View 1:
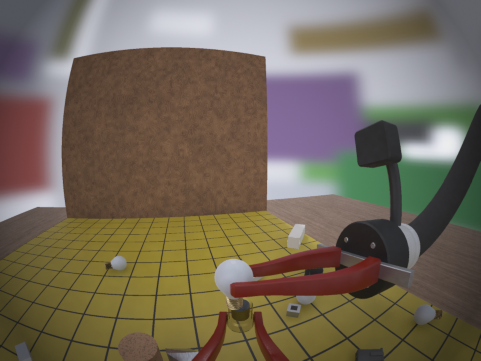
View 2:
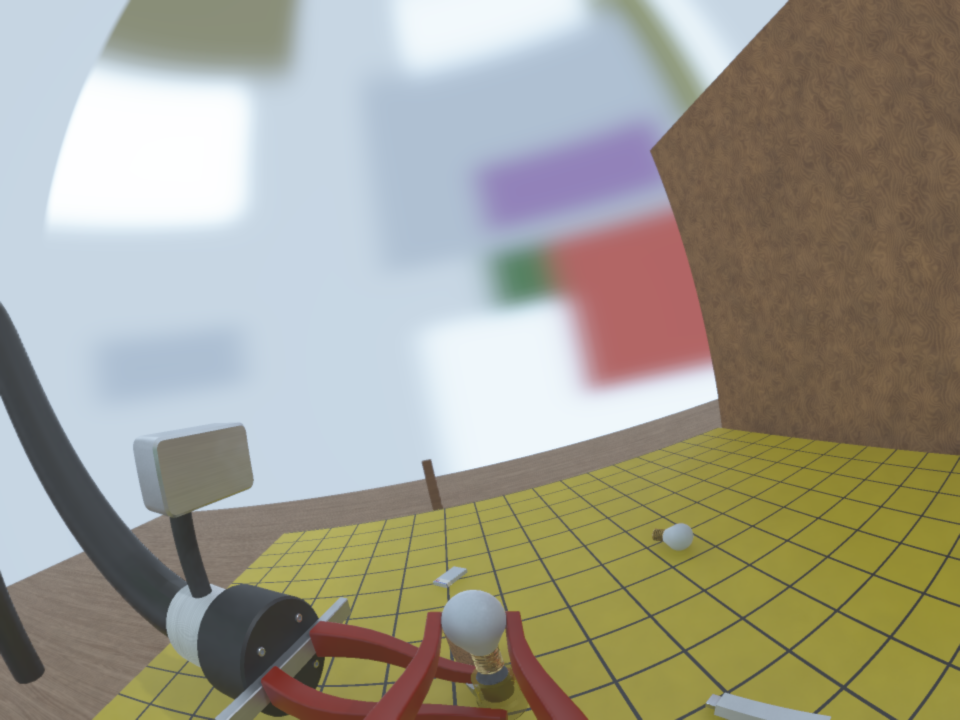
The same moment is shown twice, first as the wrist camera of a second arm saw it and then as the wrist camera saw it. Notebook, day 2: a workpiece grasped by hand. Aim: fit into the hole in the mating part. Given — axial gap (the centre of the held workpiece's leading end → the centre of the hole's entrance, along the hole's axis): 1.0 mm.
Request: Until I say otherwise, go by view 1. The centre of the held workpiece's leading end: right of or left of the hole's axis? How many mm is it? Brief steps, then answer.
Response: Leading end at [234, 305], hole at [240, 304]
Gap along the axis ≈ 1.0 mm
Pushed straight in, it lands at [234, 305]
Its miss has a component of 5.8 px left
Scale that way ≈ 1.37 px/mm
Offset = 5.8 / 1.37 = 4.2 mm
Answer: left, 4.2 mm
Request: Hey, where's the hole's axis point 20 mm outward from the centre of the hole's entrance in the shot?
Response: [240, 285]
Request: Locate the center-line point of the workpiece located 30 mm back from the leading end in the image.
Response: [233, 273]
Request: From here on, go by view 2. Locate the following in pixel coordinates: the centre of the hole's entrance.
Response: [492, 674]
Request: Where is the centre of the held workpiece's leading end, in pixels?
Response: [490, 666]
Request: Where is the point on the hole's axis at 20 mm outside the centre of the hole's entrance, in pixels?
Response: [479, 640]
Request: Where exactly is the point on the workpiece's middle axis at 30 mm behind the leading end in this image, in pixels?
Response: [471, 614]
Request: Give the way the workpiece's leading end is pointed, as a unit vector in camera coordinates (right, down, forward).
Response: [0.25, 0.97, -0.05]
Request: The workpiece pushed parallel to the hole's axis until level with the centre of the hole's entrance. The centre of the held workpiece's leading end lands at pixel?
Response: [491, 667]
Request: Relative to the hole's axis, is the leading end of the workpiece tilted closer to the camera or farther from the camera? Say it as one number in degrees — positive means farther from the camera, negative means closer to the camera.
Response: 0
